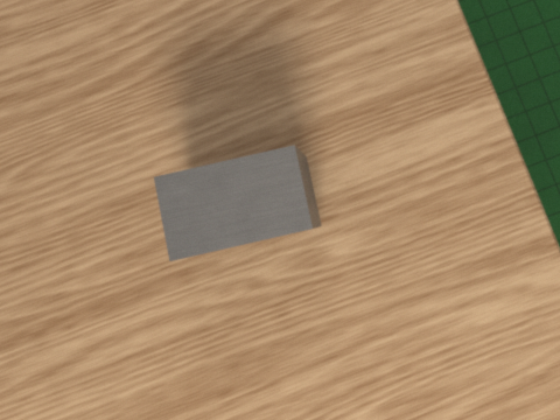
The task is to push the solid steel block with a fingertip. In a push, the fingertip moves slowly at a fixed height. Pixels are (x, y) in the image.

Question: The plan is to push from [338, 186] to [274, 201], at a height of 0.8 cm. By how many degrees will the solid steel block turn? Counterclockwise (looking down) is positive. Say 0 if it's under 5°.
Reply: 0

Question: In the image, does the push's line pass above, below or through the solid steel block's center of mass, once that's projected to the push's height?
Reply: Through it

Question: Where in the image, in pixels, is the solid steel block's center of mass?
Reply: [245, 203]

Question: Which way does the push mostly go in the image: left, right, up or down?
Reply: left
